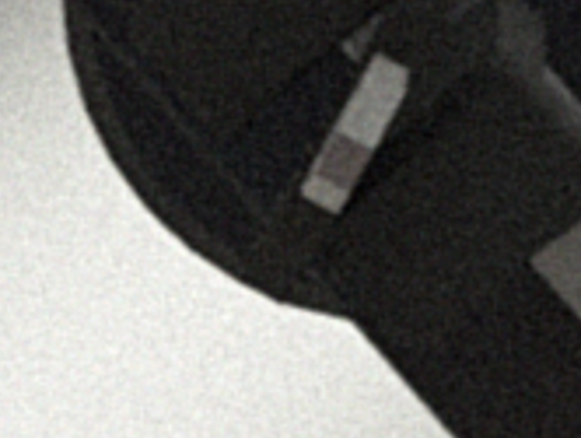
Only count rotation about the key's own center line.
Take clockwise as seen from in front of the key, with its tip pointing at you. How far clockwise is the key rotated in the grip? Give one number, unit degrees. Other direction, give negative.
-19.8

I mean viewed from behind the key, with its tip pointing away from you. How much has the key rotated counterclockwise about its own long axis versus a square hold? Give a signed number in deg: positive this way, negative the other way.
-19.8

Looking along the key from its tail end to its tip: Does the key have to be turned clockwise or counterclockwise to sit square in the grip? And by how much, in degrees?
19.8 deg counterclockwise
